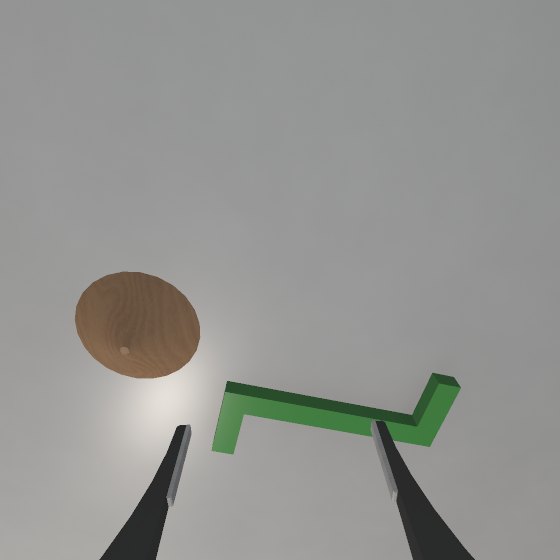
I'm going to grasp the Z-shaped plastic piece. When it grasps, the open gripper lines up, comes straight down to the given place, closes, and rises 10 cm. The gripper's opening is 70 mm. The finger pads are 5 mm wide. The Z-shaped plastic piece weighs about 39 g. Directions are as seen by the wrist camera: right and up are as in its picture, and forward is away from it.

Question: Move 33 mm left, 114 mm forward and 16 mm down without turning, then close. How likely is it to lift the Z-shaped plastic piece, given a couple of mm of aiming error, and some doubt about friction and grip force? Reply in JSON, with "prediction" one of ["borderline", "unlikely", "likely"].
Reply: {"prediction": "unlikely"}

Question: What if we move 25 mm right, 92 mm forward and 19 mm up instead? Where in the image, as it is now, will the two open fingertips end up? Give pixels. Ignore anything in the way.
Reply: (264, 341) and (375, 339)

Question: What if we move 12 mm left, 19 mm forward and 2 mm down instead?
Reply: (174, 416) and (333, 412)

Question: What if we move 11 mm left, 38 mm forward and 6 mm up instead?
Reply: (186, 386) and (330, 383)

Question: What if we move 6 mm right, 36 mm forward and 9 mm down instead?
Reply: (220, 419) and (365, 416)

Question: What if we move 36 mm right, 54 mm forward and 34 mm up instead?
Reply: (282, 324) and (414, 321)

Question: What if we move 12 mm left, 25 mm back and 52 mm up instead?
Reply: (137, 296) and (351, 292)

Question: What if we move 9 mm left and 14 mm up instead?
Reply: (169, 393) and (348, 390)
